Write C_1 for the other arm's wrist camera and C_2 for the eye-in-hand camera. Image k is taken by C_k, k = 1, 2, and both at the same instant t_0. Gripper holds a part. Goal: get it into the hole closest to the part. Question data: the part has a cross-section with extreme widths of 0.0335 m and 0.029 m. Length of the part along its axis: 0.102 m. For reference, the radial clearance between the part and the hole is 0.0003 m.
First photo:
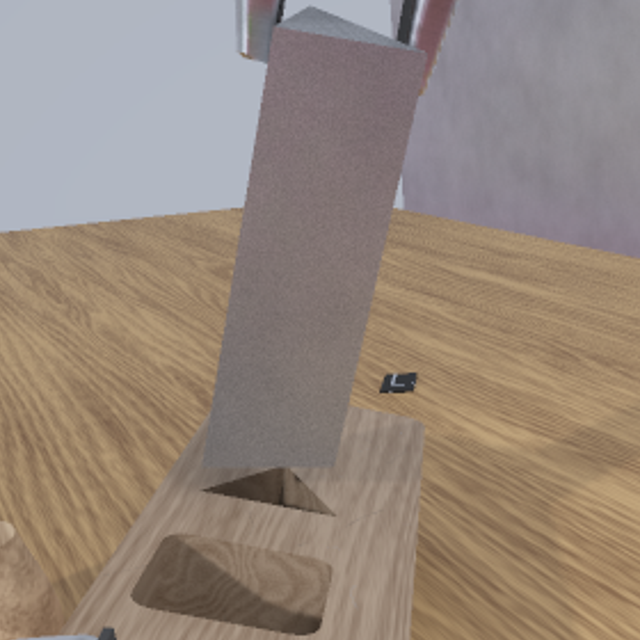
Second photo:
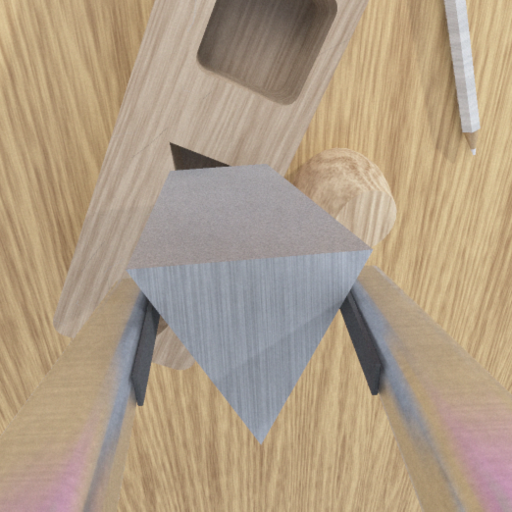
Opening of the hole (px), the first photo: (275, 490)
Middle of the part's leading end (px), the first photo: (259, 446)
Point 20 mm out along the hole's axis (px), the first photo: (287, 415)
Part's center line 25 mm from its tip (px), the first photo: (276, 356)
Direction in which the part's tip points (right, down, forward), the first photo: [-0.24, 0.84, 0.48]
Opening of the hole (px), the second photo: (204, 183)
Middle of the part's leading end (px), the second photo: (220, 194)
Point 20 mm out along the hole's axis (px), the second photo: (203, 203)
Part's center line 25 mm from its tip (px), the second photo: (224, 209)
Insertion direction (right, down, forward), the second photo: [-0.02, -0.40, 0.92]
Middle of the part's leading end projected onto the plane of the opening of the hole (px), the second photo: (219, 184)
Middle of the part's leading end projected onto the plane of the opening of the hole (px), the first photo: (252, 488)
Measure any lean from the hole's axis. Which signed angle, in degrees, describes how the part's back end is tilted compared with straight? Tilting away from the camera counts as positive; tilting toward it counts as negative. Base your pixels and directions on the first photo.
-10.3°
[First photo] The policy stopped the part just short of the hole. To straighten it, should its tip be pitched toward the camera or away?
Its tip should be pitched toward the camera.
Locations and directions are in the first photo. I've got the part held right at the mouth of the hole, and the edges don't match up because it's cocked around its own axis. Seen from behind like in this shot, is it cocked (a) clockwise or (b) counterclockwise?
b
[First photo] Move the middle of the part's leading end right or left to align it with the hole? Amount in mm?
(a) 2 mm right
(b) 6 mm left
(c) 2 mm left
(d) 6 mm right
d
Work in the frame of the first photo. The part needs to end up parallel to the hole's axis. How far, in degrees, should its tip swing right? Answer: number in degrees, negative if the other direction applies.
1.4
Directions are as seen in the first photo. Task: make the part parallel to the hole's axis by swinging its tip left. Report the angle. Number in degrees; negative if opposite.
-1.4
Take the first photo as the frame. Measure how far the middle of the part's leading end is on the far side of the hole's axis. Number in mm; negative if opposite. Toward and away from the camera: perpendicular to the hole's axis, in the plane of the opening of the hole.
-1
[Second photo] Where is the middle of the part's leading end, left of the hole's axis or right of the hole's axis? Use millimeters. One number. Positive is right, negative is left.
6
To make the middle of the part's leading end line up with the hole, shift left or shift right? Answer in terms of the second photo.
Left
